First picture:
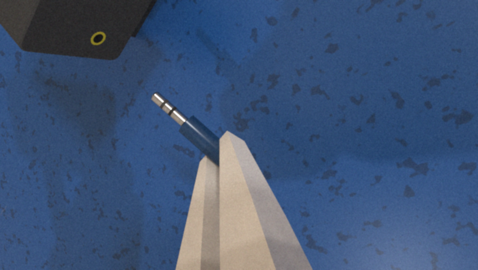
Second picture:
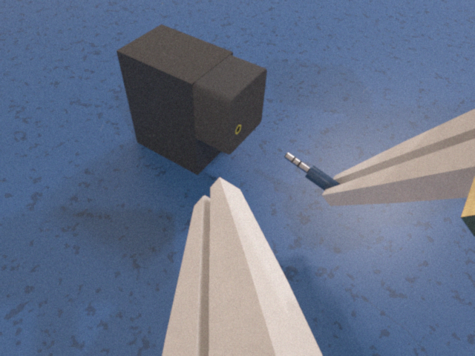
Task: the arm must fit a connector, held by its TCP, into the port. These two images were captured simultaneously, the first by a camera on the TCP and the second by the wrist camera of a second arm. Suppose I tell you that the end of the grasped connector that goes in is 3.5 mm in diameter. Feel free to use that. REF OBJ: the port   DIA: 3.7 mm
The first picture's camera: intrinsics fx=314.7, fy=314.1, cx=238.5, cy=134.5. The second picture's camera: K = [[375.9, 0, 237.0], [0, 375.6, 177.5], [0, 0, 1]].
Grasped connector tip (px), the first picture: (153, 94)
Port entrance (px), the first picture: (98, 38)
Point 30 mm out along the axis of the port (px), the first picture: (153, 98)
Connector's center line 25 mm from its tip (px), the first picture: (211, 145)
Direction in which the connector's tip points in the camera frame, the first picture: [-0.75, -0.67, -0.01]
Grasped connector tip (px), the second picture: (285, 154)
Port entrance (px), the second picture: (238, 129)
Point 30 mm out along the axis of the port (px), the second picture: (289, 153)
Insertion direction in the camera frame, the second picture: [-0.83, -0.44, 0.34]
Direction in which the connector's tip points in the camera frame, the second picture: [-0.80, -0.58, 0.16]
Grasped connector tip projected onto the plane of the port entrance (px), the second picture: (238, 132)
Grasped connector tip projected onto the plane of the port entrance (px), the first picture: (103, 39)

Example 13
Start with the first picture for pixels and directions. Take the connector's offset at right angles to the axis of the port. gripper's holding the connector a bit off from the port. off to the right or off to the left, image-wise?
to the right

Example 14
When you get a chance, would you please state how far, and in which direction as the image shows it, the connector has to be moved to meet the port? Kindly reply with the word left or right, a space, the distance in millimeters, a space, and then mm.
left 1.0 mm

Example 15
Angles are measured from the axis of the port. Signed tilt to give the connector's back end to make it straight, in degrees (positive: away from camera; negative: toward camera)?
-12°

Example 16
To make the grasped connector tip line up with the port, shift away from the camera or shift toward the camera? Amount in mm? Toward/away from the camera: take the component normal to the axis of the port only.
Toward, 1.7 mm

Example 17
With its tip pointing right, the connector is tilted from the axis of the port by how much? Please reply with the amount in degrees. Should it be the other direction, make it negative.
-6

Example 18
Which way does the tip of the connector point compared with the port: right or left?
Left
